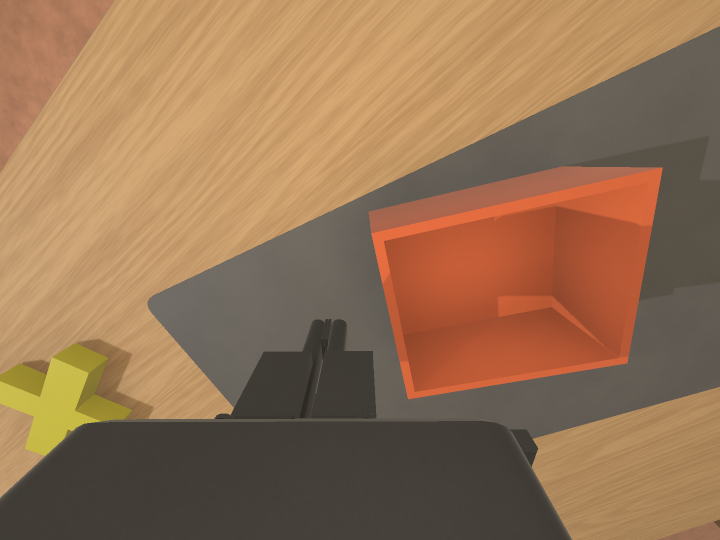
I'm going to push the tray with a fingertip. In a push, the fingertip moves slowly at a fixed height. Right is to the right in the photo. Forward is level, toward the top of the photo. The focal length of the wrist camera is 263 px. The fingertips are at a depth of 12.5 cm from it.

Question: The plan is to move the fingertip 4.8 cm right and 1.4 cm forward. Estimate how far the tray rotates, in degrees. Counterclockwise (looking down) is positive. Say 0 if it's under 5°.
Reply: 0

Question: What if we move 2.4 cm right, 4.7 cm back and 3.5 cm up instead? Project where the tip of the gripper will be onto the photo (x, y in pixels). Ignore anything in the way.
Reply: [381, 475]

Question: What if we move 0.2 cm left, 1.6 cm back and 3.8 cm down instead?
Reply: [334, 317]

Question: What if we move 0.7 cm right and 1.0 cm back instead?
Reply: [343, 348]
